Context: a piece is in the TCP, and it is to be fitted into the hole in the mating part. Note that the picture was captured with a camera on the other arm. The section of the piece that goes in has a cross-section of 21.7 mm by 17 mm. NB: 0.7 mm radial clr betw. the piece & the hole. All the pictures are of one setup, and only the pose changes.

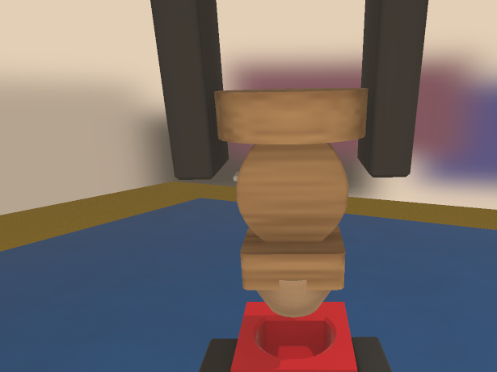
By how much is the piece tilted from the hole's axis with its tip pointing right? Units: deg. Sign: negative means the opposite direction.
0
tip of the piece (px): (294, 302)
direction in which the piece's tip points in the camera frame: [0.02, 0.92, 0.39]

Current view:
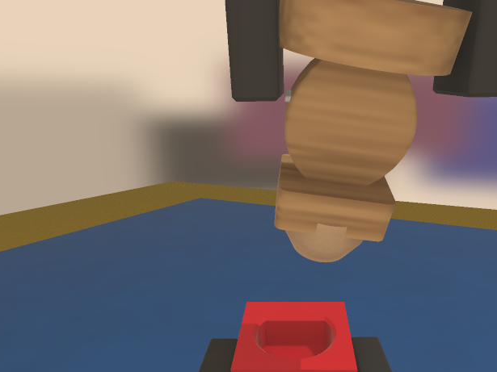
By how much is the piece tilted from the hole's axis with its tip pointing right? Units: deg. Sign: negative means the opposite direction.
-10
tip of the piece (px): (319, 245)
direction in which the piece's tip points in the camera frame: [-0.14, 0.81, 0.58]

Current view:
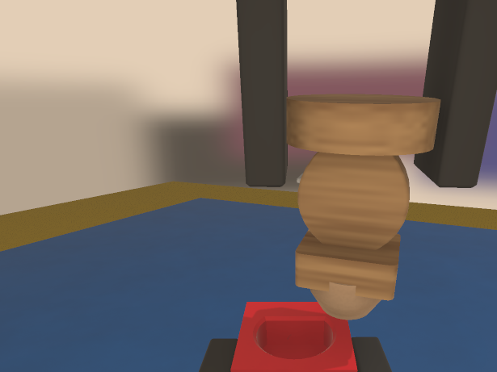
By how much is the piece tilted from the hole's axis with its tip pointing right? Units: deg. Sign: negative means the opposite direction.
-1
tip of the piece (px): (345, 304)
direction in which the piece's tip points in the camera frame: [0.00, 0.90, 0.43]

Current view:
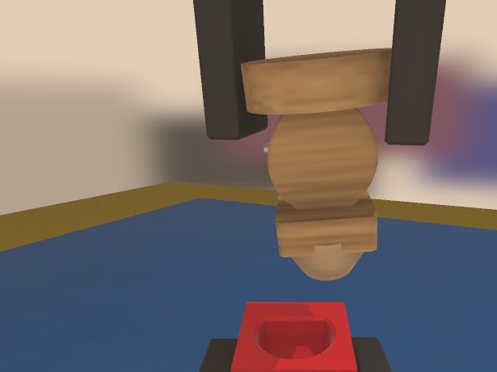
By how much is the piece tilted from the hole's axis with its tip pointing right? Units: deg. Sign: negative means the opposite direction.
4
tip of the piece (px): (327, 266)
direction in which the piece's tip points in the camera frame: [0.09, 0.88, 0.47]

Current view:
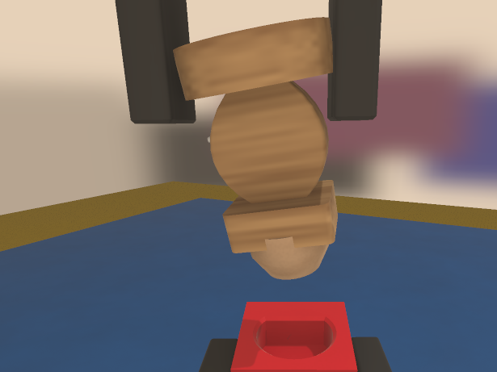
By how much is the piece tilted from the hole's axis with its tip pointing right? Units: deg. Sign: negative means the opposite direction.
9
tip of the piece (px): (294, 266)
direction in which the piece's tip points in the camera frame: [0.18, 0.90, 0.39]
